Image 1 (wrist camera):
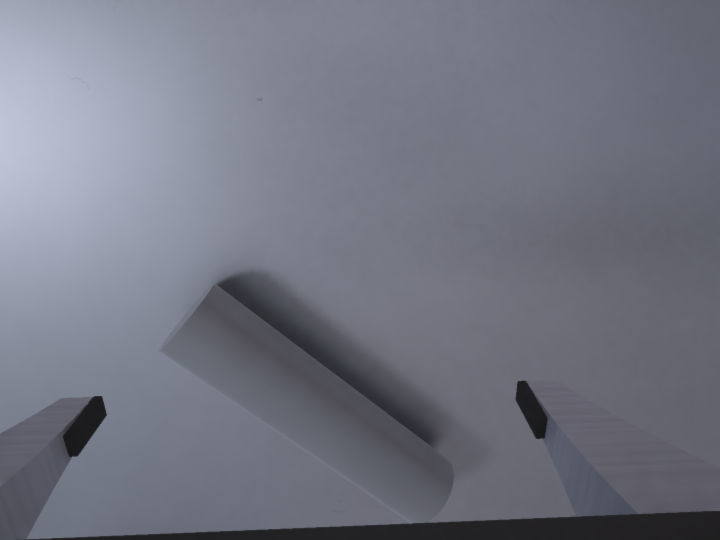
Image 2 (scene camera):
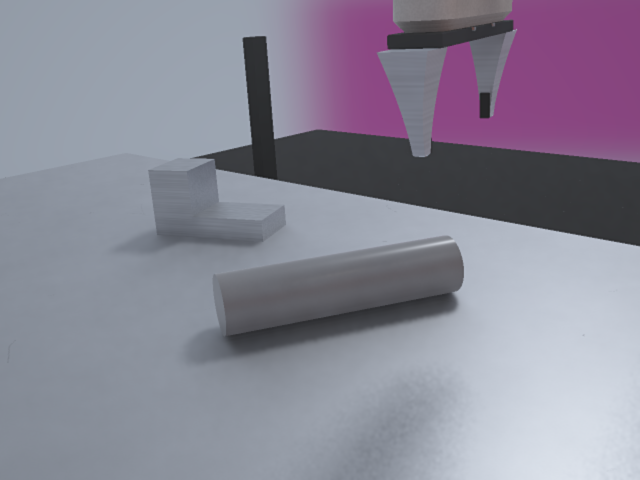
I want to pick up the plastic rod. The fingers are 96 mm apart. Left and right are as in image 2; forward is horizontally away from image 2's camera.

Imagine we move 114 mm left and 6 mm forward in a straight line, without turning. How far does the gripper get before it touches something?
All the way
